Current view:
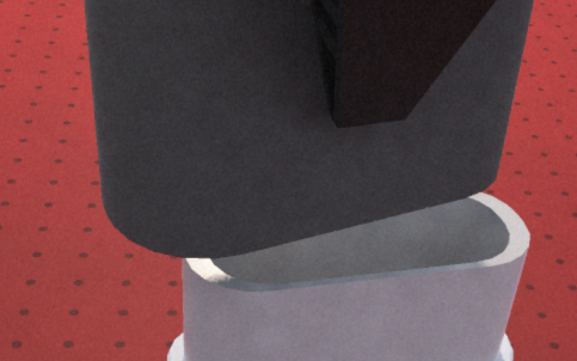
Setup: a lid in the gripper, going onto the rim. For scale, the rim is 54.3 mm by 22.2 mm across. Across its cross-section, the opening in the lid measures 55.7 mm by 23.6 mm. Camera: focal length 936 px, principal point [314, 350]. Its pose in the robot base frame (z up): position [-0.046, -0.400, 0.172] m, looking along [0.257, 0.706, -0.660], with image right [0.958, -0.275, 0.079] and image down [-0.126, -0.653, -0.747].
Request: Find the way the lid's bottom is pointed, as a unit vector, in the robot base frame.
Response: [0.00, -0.04, -1.00]
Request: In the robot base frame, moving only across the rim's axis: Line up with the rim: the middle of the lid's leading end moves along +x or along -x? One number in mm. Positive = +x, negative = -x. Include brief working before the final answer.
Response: Move right ≈ 8.1 mm, along [0.94, -0.35, 0.00]
Move farther from the camera ≈ 4.2 mm, along [0.35, 0.94, 0.00]
x: 8.1 × 0.94 + 4.2 × 0.35 = 9.1 mm
Final answer: +9.1
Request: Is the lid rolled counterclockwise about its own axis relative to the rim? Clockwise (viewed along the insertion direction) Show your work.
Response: Across its bottom, its midline runs from [112, 224] to [476, 143]
Matched to the rim, that would run from [99, 198] to [499, 163]
So it's rolled about 13° counterclockwise
Final answer: Yes
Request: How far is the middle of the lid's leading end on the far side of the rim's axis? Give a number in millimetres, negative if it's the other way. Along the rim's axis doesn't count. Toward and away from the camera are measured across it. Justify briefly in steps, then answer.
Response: Bottom at [311, 180], rim at [360, 234]
Gap along the axis ≈ 11.1 mm
Pushed straight on, it lands at [305, 244]
Its miss has a component of 16.0 px closer to the camera
Scale that way ≈ 3.79 px/mm
Offset = 16.0 / 3.79 = 4.2 mm
Final answer: -4.2
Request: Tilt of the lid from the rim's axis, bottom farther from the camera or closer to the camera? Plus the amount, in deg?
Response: Closer, 2°
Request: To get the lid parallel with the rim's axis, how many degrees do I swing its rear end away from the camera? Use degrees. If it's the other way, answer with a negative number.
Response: -2
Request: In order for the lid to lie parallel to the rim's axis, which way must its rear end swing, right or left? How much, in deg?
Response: Right, 1°
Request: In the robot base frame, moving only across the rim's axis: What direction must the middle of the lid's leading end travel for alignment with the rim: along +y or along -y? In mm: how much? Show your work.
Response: Move right ≈ 8.1 mm, along [0.94, -0.35, 0.00]
Move farther from the camera ≈ 4.2 mm, along [0.35, 0.94, 0.00]
y: 8.1 × -0.35 + 4.2 × 0.94 = 1.1 mm
Final answer: +y, 1.1 mm
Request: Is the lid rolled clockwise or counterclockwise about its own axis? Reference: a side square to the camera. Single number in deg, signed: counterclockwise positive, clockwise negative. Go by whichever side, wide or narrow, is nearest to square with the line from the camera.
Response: +31
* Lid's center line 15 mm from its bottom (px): [318, 78]
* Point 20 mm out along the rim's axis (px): [376, 114]
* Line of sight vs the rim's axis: 56°
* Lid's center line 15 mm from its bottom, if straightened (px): [319, 80]
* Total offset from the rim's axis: 9.1 mm
